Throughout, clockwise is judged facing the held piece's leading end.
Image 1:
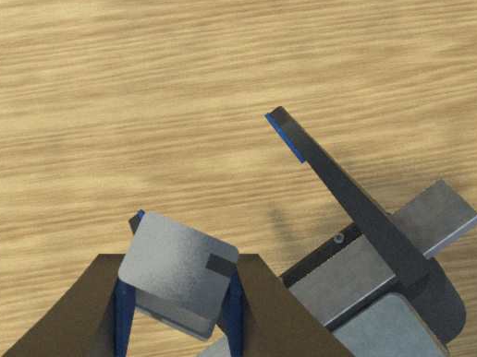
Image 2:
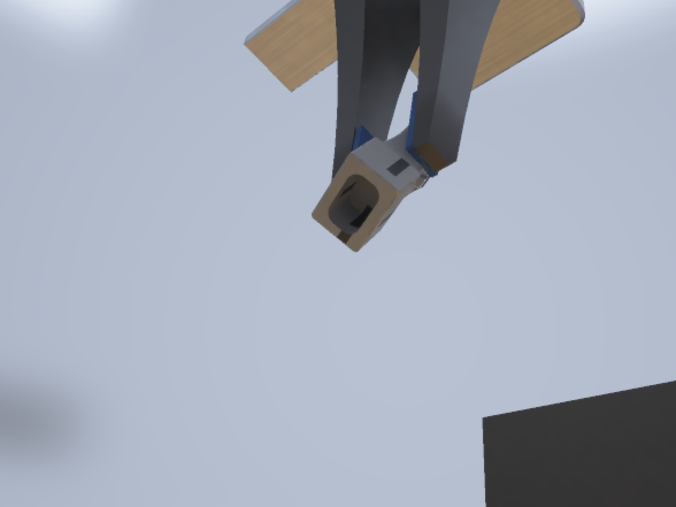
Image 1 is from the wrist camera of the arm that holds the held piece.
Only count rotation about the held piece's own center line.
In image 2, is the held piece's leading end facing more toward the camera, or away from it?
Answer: toward

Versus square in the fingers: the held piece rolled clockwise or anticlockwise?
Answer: anticlockwise
